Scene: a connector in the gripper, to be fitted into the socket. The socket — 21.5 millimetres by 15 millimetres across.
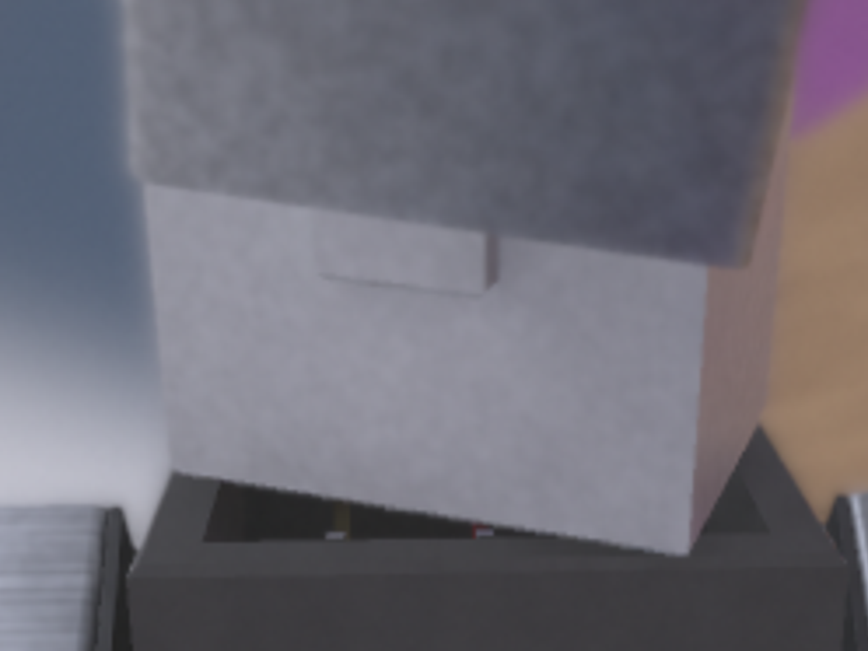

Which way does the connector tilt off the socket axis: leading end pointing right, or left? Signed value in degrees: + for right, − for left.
0

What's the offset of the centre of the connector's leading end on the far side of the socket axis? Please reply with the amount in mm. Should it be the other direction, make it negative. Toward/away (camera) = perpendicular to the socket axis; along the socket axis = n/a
0

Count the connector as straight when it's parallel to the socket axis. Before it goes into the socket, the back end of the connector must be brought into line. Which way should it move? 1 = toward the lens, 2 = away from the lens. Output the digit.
2

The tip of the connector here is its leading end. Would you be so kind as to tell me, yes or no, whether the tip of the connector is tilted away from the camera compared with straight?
Yes

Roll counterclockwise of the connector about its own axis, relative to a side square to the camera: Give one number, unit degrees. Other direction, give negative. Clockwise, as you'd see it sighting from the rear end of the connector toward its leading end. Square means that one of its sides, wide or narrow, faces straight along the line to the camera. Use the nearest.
-19

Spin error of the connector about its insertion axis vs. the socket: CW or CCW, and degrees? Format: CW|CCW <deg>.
CW 21

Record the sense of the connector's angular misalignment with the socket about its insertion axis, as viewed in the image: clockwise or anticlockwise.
clockwise
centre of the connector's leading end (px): (481, 442)
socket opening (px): (481, 473)
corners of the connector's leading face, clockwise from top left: (169, 476), (319, 349), (767, 411), (687, 561)
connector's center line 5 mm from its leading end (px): (481, 327)
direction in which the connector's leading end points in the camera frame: [-0.01, 0.86, 0.51]
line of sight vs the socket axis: 71°
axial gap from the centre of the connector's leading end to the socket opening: 1 mm
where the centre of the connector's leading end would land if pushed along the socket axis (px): (481, 473)
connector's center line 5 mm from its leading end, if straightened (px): (480, 323)
